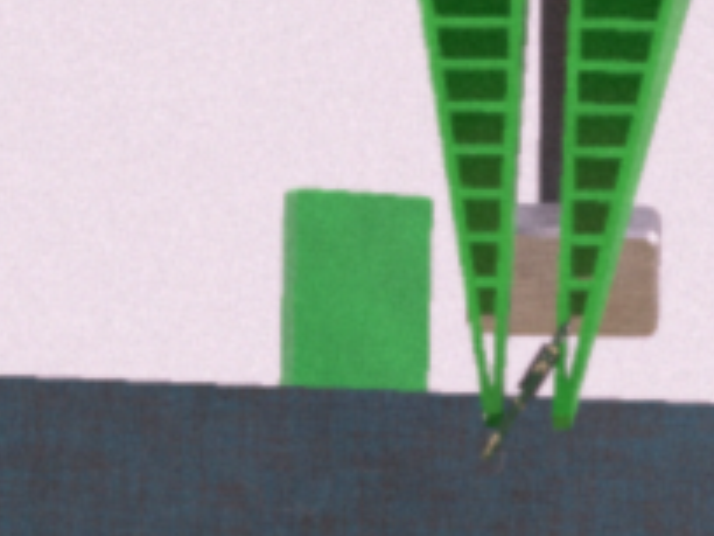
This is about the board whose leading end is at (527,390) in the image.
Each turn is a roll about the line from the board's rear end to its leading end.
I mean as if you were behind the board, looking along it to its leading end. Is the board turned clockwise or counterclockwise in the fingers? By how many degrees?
Counterclockwise, 30°

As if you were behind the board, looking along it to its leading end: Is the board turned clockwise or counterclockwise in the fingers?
Counterclockwise

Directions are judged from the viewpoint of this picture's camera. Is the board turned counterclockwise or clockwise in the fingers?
Clockwise

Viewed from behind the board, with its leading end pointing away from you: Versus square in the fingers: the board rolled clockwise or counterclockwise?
Counterclockwise
